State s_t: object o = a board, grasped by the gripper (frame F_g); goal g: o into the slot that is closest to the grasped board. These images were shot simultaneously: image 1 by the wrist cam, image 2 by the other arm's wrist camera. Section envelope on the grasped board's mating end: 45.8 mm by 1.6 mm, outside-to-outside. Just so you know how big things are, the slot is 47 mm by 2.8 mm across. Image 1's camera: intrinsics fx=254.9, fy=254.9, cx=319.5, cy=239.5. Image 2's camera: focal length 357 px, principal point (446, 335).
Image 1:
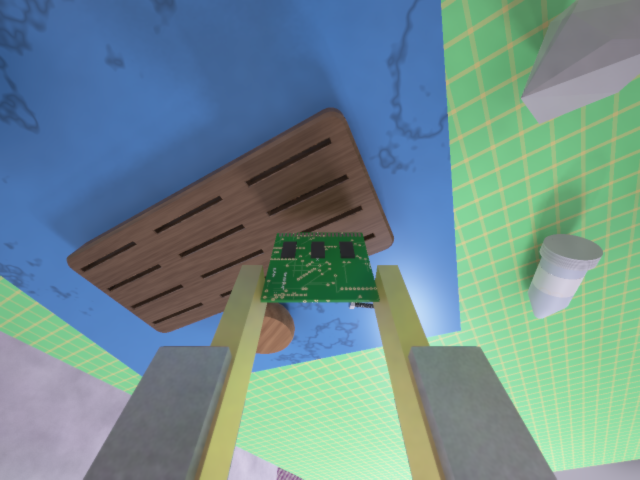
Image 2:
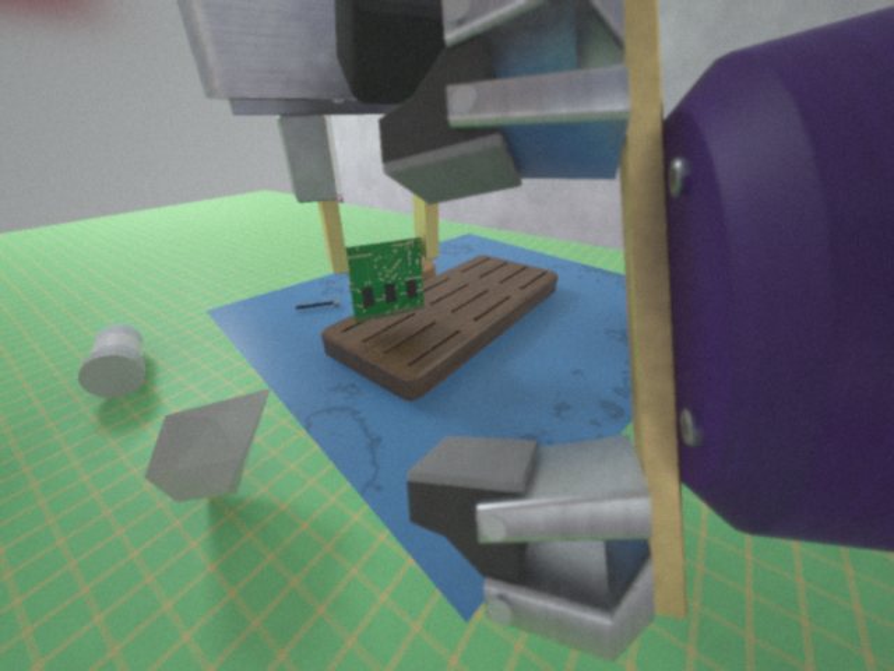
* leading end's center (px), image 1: (319, 233)
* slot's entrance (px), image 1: (322, 225)
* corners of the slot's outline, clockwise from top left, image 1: (285, 239), (360, 205), (362, 210), (287, 242)
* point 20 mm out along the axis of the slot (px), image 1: (322, 245)
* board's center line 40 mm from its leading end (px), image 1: (319, 286)
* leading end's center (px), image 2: (390, 315)
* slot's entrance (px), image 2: (390, 326)
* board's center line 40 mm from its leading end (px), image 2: (384, 255)
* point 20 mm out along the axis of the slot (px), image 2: (387, 298)
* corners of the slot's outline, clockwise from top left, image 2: (360, 341), (413, 312), (416, 313), (363, 342)
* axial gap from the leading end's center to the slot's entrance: 7.0 mm
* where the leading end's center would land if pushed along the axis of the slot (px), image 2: (391, 325)
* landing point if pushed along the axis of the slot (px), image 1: (319, 227)

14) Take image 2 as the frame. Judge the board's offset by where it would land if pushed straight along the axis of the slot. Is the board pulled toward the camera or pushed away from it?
pushed

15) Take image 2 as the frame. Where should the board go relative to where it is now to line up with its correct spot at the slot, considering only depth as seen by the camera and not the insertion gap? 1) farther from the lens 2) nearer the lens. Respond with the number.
2

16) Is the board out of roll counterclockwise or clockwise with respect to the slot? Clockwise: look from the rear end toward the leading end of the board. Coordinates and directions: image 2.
clockwise

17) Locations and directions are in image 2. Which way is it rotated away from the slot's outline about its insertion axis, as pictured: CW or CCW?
CW

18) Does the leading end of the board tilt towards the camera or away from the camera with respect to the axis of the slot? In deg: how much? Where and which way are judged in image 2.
0 degrees

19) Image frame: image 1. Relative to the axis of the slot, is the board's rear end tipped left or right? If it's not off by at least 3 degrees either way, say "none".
none
